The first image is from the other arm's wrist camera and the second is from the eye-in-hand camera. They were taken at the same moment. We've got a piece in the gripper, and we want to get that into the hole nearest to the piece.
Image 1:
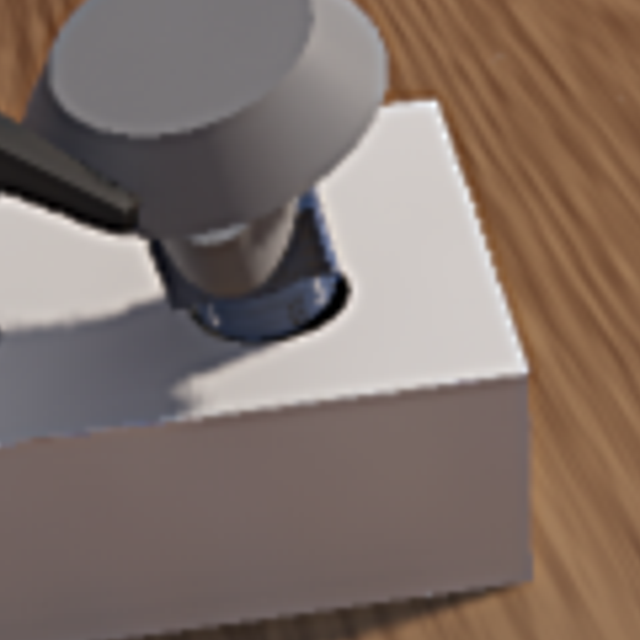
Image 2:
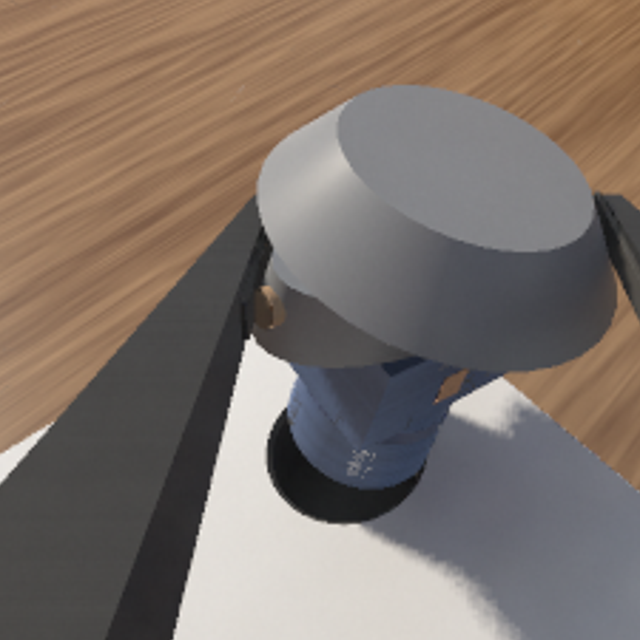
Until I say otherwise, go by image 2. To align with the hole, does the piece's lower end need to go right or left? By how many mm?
left, 1.9 mm
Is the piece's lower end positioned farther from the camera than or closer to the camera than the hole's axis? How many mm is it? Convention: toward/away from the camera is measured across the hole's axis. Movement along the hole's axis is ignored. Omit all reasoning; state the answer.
farther, 0.9 mm
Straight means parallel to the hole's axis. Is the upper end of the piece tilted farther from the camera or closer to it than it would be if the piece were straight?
farther
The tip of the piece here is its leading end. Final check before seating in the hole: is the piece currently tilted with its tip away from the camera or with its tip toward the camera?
It is tilted with its tip 3° toward the camera.
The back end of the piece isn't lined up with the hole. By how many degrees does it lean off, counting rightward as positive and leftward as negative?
+17°
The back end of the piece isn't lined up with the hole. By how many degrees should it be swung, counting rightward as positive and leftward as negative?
-17°
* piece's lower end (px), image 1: [265, 283]
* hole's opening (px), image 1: [269, 296]
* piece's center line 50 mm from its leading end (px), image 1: [186, 57]
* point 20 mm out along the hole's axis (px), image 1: [256, 190]
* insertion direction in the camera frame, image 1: [0.05, 0.74, 0.67]
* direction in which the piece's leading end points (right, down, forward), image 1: [0.16, 0.50, 0.85]
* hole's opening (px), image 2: [347, 446]
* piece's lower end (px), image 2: [358, 424]
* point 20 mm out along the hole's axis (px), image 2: [343, 361]
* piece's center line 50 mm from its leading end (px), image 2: [457, 180]
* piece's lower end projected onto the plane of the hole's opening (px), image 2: [358, 440]
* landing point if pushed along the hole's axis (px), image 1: [268, 304]
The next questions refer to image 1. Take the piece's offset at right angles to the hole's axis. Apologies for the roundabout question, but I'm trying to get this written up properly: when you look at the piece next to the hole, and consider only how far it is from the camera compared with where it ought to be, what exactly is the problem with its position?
It's too close to the camera
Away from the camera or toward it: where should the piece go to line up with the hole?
Away from it
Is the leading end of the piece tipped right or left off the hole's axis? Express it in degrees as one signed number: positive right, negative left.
8
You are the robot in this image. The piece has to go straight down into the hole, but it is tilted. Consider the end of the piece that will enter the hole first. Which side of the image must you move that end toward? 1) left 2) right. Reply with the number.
1
